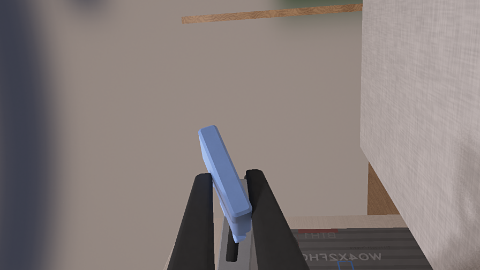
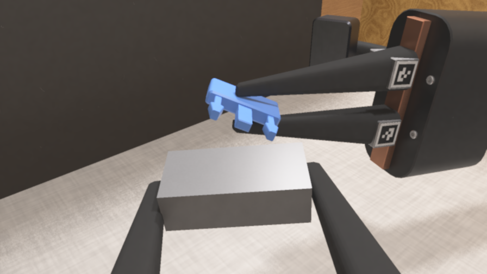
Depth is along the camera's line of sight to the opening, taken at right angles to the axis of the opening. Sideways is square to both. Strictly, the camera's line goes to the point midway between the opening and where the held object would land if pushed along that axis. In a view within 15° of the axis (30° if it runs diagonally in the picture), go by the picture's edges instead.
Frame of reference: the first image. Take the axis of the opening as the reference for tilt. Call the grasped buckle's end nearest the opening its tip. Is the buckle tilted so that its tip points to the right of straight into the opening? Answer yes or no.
no
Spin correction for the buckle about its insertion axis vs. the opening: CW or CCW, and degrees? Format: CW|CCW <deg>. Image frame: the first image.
CW 27
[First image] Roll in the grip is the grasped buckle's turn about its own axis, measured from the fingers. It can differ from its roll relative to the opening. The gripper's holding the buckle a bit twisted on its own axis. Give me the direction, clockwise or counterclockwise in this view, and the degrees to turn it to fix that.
Clockwise, 17°
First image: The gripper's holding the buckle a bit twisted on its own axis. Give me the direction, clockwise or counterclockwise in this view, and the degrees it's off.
Counterclockwise, 17°
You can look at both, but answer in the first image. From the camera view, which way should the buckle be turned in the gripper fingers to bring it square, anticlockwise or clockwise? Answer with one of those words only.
clockwise
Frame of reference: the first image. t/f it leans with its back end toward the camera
true
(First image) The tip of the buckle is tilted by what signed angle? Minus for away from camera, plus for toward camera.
-4°
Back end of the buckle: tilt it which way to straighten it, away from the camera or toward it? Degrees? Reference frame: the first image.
Away from the camera, 4°
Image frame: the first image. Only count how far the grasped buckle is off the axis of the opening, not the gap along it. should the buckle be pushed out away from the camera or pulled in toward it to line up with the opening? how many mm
pushed out away from the camera, 2.9 mm
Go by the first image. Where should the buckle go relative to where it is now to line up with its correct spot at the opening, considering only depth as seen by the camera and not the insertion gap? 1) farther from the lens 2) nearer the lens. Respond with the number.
1
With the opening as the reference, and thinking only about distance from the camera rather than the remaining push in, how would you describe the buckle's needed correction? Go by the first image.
Further from the camera
